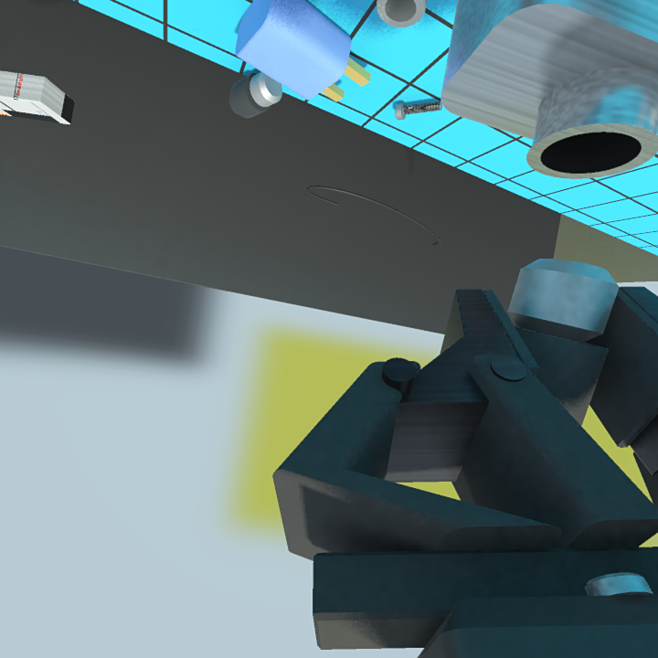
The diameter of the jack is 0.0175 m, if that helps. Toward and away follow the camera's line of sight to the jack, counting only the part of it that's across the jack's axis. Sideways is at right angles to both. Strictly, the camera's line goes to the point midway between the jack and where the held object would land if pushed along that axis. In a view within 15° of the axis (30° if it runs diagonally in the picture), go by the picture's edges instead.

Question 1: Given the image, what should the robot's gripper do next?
Tilt the gripped plug's back end 7 degrees to the right and 6 degrees toward the viewer, pivoting on its leading end. Shift the gripped plug 1 mm to the left and 5 mm away from the viewer. Then slide it straight in.
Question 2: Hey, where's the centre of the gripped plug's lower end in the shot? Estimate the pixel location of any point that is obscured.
[571, 265]
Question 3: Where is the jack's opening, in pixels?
[587, 154]
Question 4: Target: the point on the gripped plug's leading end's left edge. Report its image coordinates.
[537, 260]
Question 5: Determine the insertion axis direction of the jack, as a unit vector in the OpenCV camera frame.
[0.18, -0.98, 0.00]
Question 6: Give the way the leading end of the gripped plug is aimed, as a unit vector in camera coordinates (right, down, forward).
[0.23, -0.96, -0.15]
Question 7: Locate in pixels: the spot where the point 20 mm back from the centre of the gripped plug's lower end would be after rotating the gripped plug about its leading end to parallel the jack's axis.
[553, 365]
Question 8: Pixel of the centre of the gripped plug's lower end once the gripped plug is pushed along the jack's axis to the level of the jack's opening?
[593, 141]
